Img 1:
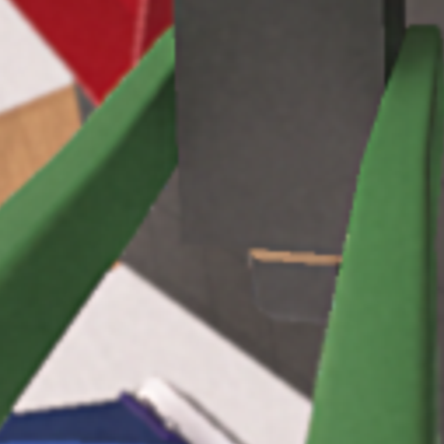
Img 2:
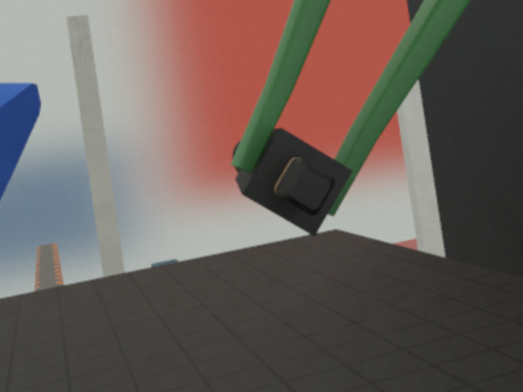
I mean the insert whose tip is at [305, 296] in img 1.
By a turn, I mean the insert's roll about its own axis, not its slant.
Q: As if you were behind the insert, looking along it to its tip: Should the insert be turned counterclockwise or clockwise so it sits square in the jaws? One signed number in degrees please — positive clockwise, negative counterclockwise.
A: 2
